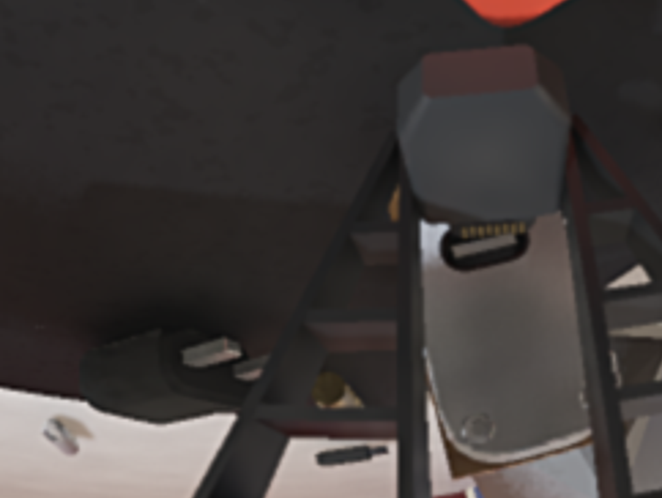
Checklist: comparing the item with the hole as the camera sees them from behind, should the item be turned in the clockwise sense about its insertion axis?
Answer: No
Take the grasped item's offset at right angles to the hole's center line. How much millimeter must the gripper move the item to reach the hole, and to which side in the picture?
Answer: 1.1 mm to the left
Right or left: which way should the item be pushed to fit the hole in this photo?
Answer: It should be pushed to the left.
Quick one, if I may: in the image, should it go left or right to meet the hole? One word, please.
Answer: left
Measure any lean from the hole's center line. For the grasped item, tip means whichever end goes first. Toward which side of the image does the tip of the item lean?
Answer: Right
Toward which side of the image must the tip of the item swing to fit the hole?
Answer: Left
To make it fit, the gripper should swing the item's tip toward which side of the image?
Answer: Left
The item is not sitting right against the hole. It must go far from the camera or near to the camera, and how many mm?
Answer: Far from the camera, by 4.2 mm.
